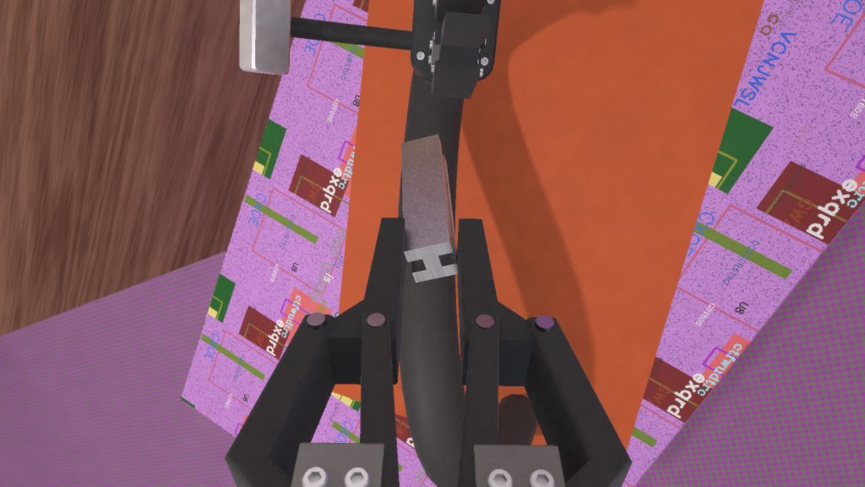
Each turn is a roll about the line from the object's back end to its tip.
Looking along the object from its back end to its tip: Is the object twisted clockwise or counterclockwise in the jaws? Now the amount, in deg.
Counterclockwise, 15 deg
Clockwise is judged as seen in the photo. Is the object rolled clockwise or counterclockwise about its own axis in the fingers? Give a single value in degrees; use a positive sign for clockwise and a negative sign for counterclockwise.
-15
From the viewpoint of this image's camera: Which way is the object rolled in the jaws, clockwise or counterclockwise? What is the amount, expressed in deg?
Counterclockwise, 15 deg
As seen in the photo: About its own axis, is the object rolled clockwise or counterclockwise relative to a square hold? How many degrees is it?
Counterclockwise, 15 deg
